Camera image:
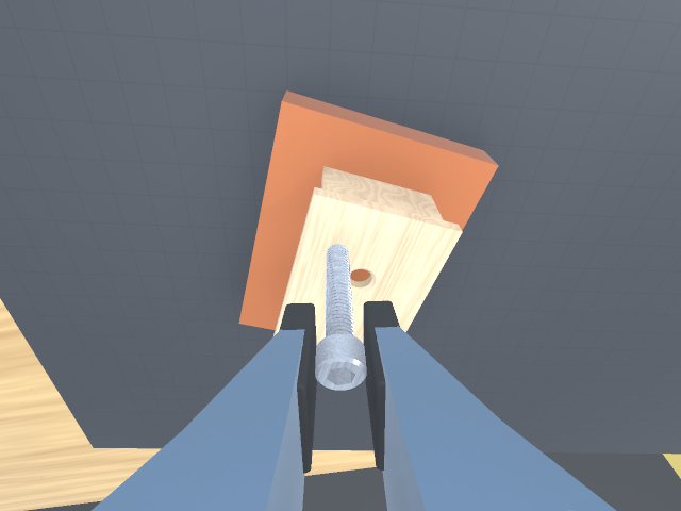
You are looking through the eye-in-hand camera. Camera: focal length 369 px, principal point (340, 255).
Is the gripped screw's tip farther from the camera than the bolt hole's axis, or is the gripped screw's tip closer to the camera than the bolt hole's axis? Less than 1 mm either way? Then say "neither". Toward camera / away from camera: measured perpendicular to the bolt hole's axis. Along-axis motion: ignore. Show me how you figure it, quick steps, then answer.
Leading end at (337, 253), bolt hole at (360, 280)
Gap along the axis ≈ 0.2 mm
Pushed straight in, it lands at (337, 252)
Its miss has a component of 29.5 px closer to the camera
Scale that way ≈ 2.22 px/mm
Offset = 29.5 / 2.22 = 13.3 mm
Answer: Closer

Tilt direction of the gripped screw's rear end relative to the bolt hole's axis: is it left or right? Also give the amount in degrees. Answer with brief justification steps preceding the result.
Leading end at (337, 253)
50 mm back along its center line: (340, 372)
If it were straight, that would be at (340, 372)
The difference has a component of 0.0 px right
At about 4.18 px/mm, that's 0.0 / 4.18 = 0.0 mm
Its rear end leans asin(0.0 / 50) = 0° that way
Answer: 0 degrees

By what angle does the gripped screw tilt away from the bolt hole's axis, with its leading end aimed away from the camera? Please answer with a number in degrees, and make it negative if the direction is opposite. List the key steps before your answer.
Leading end at (337, 253)
50 mm back along its center line: (340, 372)
If it were straight, that would be at (340, 372)
The difference has a component of 0.0 px closer to the camera
At about 2.66 px/mm, that's 0.0 / 2.66 = 0.0 mm
Its rear end leans asin(0.0 / 50) = 0° that way
Answer: 0
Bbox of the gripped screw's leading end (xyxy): [326, 244, 348, 261]
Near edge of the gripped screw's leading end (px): (336, 244)
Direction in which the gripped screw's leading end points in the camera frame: [-0.02, -0.58, 0.82]
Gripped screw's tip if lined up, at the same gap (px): (360, 281)
